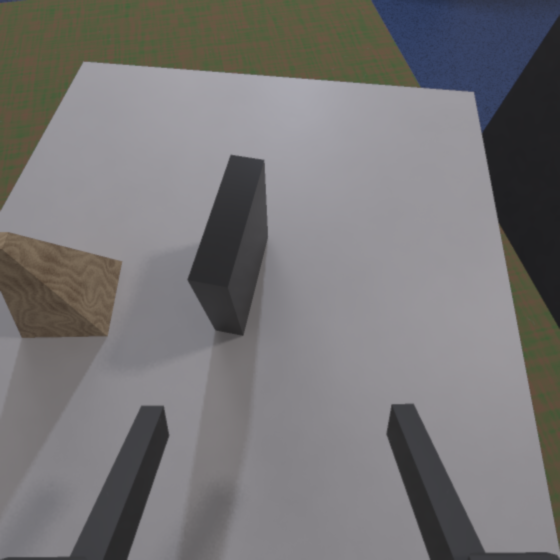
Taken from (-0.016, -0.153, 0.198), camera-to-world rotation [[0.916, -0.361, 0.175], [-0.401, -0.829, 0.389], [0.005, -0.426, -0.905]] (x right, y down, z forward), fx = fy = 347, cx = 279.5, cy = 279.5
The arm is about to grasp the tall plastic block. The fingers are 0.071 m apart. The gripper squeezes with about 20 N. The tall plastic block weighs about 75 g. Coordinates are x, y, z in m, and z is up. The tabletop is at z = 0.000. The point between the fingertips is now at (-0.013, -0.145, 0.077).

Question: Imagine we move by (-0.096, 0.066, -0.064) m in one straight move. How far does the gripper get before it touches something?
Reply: All the way

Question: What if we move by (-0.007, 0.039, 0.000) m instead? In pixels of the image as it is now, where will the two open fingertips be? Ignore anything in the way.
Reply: (119, 319) and (315, 318)

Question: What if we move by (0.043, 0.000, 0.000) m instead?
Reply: (289, 364) and (495, 362)

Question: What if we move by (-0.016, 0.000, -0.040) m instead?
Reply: (157, 442) and (327, 441)

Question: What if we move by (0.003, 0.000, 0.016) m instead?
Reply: (162, 409) and (413, 407)

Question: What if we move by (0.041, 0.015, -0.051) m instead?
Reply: (270, 359) and (414, 358)

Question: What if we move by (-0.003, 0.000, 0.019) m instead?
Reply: (136, 418) and (397, 416)
